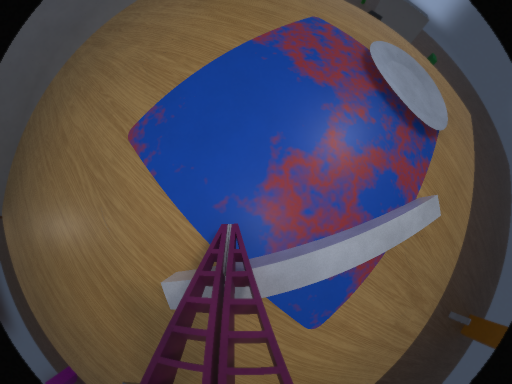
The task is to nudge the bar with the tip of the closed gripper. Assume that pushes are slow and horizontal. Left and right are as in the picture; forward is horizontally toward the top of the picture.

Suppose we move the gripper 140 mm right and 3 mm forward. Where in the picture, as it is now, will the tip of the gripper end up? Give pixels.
(391, 215)

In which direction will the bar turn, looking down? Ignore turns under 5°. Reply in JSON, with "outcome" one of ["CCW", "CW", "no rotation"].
{"outcome": "no rotation"}
